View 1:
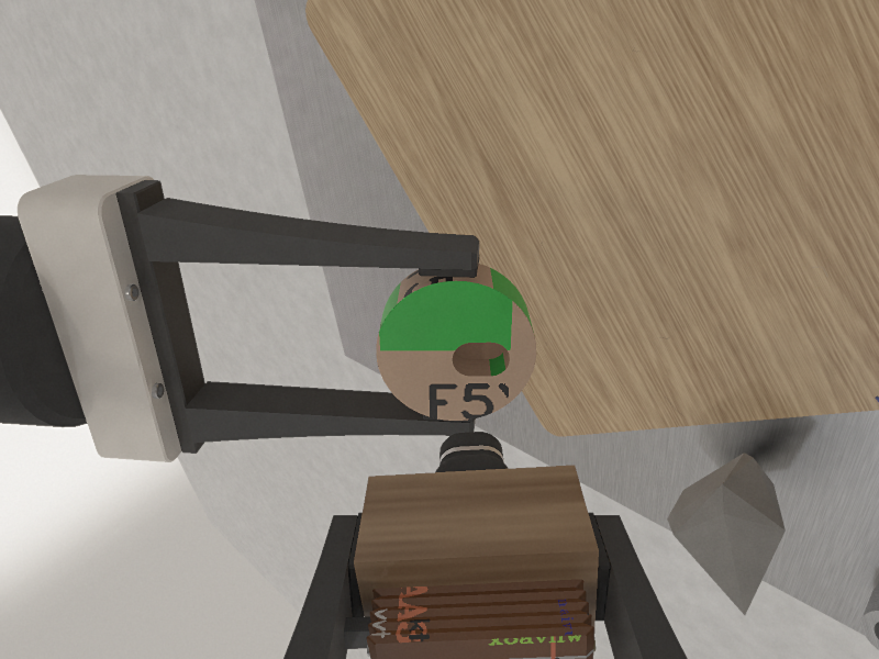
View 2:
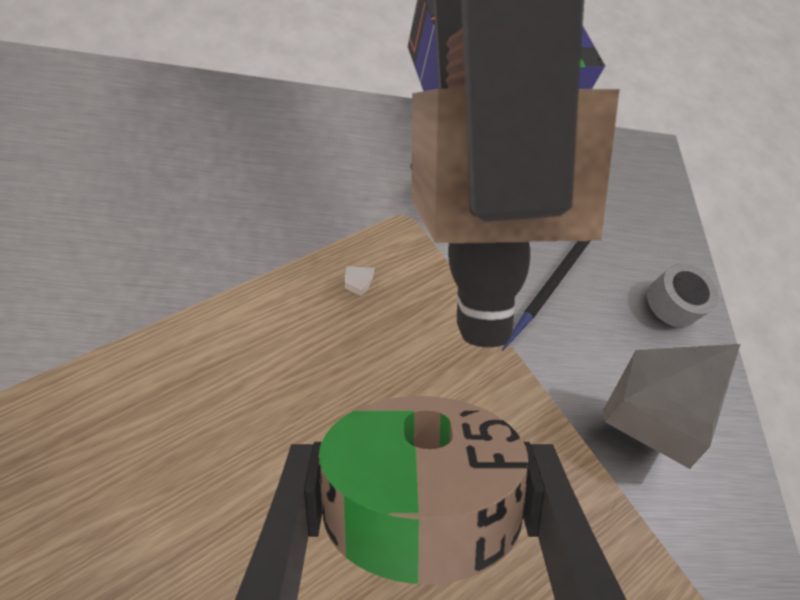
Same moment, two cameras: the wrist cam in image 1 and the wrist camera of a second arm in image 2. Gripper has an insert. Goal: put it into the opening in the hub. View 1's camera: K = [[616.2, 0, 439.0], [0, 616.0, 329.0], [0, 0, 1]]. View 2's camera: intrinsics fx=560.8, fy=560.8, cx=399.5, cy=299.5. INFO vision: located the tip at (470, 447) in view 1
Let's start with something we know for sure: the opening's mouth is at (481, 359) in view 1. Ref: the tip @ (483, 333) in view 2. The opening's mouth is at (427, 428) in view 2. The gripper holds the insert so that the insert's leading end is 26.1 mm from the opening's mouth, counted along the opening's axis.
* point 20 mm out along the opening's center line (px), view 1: (484, 397)
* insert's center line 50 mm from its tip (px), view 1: (479, 612)
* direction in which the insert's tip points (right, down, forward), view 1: [0.01, -0.46, 0.89]
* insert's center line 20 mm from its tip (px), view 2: (488, 243)
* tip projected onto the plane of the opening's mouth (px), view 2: (477, 437)
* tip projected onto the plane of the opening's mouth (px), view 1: (468, 392)

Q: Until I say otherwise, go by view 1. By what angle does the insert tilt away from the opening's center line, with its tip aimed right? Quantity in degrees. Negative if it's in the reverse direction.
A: 0

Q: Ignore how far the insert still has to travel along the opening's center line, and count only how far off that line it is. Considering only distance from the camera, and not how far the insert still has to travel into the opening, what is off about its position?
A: It is too far from the camera

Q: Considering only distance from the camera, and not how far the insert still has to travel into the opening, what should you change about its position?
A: Move it closer to the camera

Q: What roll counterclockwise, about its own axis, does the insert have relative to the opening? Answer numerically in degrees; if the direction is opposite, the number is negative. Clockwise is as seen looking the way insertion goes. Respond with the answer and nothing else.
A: 4

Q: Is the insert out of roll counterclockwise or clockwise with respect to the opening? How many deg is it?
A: counterclockwise, 4°

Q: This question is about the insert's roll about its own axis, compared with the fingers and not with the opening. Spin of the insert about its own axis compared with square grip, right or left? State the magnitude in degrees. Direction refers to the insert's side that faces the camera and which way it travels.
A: left, 4°

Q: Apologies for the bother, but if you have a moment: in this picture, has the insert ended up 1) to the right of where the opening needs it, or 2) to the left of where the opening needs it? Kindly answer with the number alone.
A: 2

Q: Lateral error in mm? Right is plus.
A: -4.5 mm
